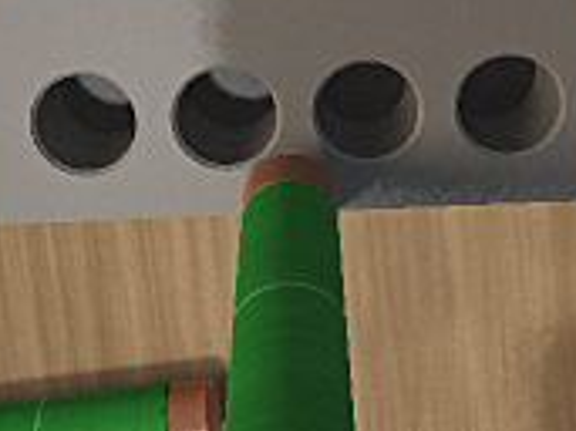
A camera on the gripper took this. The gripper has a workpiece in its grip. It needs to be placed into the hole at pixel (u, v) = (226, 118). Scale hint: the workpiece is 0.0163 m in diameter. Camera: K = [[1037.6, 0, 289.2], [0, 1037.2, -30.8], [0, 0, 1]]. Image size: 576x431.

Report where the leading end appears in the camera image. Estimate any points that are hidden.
(289, 192)

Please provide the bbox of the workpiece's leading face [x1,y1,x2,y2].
[249, 156, 330, 227]

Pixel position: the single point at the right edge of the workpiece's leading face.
(329, 196)

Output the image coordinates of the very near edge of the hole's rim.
(231, 69)

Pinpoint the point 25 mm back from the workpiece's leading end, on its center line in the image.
(289, 278)

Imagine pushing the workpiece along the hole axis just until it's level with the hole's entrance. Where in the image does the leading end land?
(289, 189)

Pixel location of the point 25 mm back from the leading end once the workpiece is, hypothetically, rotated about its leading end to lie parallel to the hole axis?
(288, 257)

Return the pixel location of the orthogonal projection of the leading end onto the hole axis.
(225, 120)

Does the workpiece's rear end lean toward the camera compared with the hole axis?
no

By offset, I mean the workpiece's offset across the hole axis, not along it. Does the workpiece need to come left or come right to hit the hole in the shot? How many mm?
Left, 12 mm

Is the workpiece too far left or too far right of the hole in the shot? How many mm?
Right, 12 mm

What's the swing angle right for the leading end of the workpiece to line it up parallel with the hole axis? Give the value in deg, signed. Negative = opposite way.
+1

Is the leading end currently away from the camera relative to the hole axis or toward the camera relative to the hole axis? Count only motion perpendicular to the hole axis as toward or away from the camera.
away

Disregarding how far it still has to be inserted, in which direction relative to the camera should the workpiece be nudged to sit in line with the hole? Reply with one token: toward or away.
toward
